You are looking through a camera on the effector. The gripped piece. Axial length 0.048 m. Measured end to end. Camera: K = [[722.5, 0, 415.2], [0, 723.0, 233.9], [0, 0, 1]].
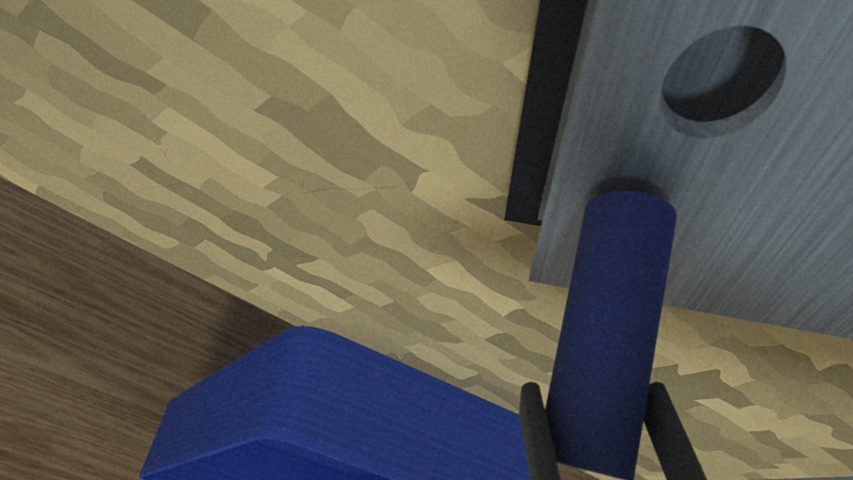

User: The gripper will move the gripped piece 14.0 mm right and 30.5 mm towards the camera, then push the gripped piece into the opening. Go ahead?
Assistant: Not yet. Tilt the gripped piece's tail end 6 degrees right and 14 degrees towards the camera, pivoting on its tip. Then make that move, and push it straight in.
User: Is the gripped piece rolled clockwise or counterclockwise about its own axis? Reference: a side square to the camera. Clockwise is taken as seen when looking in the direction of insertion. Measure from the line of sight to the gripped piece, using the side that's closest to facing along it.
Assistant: Clockwise
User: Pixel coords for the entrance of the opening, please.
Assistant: (720, 87)
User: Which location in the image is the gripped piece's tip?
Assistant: (629, 214)
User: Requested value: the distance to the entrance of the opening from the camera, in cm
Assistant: 12.5 cm
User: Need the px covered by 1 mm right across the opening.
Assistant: 6.9
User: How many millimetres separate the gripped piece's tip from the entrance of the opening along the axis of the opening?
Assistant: 3.4 mm
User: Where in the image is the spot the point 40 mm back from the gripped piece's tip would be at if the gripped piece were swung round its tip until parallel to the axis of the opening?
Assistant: (615, 412)
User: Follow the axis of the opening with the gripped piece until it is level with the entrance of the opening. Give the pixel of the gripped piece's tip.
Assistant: (630, 199)
